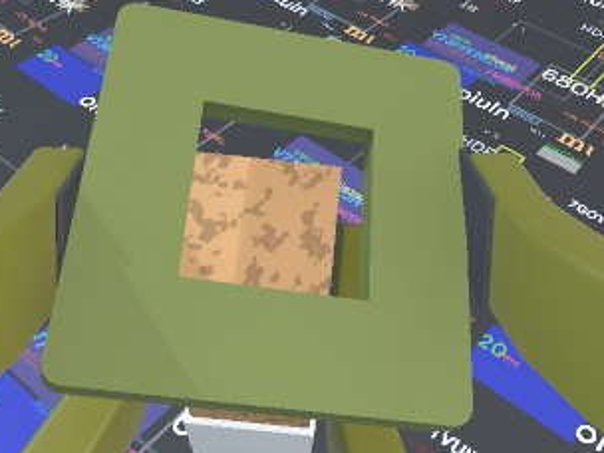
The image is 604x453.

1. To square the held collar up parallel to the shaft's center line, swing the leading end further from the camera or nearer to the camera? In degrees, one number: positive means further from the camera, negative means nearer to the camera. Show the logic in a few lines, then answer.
Leading end at [275, 209]
10 mm back along its center line: [294, 177]
If it were straight, that would be at [276, 174]
The difference has a component of 2.4 px nearer to the camera
At about 8.04 px/mm, that's 2.4 / 8.04 = 0.3 mm
Its rear end leans asin(0.3 / 10) = 2° that way, so its leading end points further from the camera
Answer: -2
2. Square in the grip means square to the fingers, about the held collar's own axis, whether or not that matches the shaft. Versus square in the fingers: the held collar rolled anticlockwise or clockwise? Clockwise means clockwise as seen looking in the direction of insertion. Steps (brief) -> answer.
Across its leading end, its midline runs from [81, 181] to [454, 236]
Square in the fingers, that would run from [79, 192] to [453, 225]
So it's rolled about 3° clockwise
Answer: Clockwise
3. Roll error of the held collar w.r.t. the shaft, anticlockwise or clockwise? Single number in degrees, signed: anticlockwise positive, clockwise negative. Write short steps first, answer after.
Across its leading end, its midline runs from [81, 181] to [454, 236]
Matched to the shaft, that would run from [83, 173] to [454, 244]
So it's rolled about 3° anticlockwise
Answer: 3
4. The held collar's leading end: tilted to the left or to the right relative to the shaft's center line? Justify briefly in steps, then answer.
Leading end at [275, 209]
10 mm back along its center line: [294, 177]
If it were straight, that would be at [276, 174]
The difference has a component of 18.1 px to the right
At about 8.72 px/mm, that's 18.1 / 8.72 = 2.1 mm
Its rear end leans asin(2.1 / 10) = 12° that way, so its leading end points to the left
Answer: Left
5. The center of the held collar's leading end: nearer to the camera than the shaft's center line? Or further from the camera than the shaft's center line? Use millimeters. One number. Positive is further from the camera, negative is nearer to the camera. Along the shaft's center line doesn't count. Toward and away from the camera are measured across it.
-0.3
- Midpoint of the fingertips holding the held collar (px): [278, 196]
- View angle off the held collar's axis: 25°
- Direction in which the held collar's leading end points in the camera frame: [-0.28, 0.55, 0.78]
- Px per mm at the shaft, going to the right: 7.7
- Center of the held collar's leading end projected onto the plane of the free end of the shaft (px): [275, 233]
